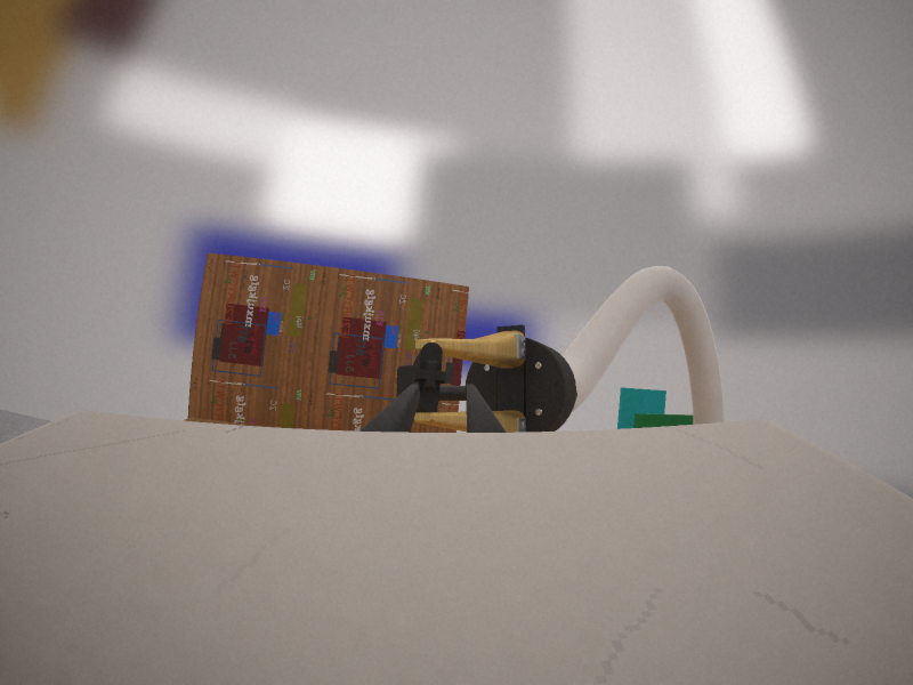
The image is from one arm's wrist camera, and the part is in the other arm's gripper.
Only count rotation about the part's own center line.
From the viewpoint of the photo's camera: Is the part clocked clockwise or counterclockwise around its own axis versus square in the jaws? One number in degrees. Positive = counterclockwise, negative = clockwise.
-4
